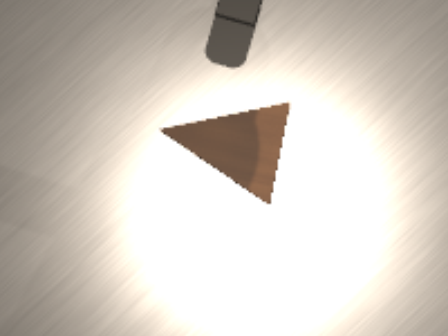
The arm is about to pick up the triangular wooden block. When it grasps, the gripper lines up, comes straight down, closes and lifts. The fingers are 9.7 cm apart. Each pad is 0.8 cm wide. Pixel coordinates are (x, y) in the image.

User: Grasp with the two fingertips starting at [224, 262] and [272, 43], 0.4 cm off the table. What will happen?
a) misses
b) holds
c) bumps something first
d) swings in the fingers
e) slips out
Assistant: b
